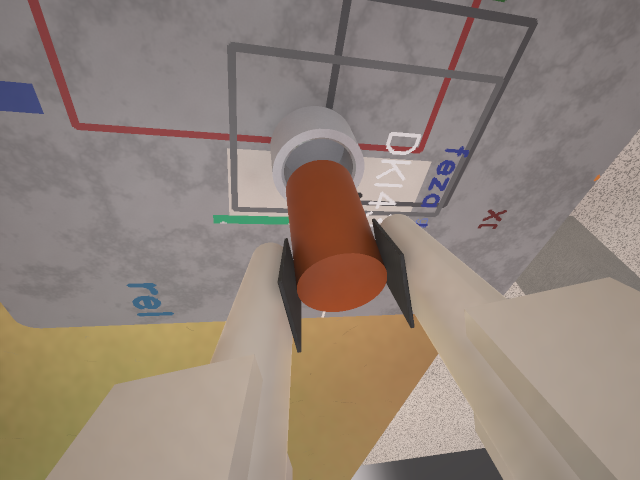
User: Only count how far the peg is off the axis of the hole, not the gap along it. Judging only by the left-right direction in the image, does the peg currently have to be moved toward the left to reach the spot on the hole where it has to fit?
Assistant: No
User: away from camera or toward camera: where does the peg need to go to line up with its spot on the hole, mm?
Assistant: toward camera, 3.1 mm
